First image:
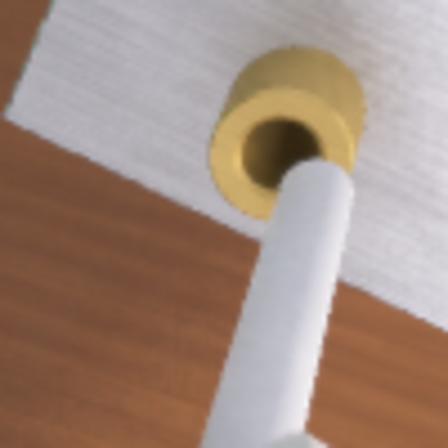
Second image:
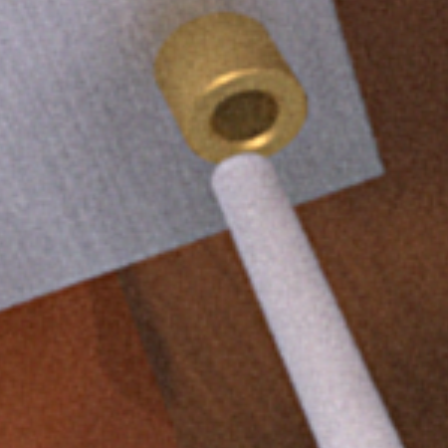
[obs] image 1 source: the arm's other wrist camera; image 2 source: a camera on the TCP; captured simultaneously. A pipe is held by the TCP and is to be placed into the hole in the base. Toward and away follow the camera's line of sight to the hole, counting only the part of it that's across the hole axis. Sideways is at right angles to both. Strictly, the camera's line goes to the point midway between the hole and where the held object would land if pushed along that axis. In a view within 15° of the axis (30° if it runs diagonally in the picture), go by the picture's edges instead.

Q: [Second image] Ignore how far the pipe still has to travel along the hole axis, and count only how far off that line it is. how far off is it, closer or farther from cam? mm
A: closer, 4.2 mm
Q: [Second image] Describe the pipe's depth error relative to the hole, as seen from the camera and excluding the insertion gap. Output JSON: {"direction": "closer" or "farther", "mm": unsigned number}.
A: {"direction": "closer", "mm": 4.2}
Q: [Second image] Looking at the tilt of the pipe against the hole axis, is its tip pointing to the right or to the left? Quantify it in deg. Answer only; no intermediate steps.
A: right, 4 degrees
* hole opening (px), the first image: (279, 158)
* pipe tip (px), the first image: (316, 194)
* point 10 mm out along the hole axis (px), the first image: (264, 200)
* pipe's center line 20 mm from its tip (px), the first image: (293, 282)
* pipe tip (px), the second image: (242, 176)
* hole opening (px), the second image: (246, 120)
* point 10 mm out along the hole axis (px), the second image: (278, 175)
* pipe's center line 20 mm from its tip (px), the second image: (300, 310)
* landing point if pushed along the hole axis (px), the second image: (206, 109)
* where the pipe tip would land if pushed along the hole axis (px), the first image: (331, 142)
